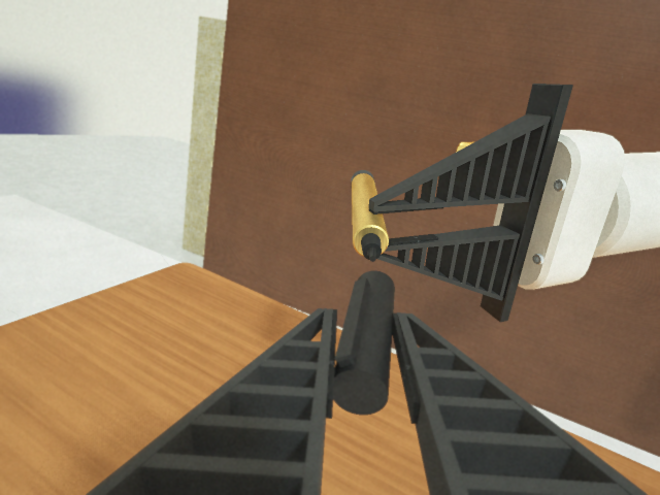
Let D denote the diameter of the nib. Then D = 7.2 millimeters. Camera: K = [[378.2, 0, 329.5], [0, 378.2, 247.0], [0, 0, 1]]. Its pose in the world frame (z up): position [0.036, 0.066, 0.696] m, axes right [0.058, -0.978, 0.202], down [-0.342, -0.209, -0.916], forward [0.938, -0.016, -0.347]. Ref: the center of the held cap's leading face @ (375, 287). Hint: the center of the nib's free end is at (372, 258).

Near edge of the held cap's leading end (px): (373, 270)
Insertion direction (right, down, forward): [0.04, -0.41, 0.91]
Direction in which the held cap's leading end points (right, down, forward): [0.18, -0.40, 0.90]
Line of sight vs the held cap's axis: 30°
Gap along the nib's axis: 1.52 cm
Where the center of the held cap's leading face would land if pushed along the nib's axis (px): (372, 264)
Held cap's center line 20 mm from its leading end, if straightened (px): (380, 328)

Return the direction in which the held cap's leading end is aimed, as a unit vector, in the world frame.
[0.99, -0.11, 0.09]

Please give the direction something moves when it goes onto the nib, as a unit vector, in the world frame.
[1.00, 0.03, 0.07]

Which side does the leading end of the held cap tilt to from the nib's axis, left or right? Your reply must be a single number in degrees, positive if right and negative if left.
8

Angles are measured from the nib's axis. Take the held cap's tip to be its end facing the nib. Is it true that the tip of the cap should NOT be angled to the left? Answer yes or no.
no

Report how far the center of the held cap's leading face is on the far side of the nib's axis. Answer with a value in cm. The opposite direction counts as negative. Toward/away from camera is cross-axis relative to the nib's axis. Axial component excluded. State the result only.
0.20

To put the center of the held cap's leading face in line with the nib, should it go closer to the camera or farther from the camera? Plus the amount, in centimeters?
0.20 cm closer

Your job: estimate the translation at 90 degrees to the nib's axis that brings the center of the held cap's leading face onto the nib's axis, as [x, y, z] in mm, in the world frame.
[-0.2, 0.3, 2.1]

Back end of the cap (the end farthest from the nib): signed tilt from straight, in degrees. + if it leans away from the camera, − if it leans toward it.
-2°

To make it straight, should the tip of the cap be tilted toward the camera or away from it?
The tip should be tilted 2° toward the camera.

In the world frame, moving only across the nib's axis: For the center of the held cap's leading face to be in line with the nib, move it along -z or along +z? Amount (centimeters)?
0.21 cm +z

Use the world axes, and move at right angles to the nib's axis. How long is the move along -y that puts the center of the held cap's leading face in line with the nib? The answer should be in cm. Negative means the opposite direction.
-0.03
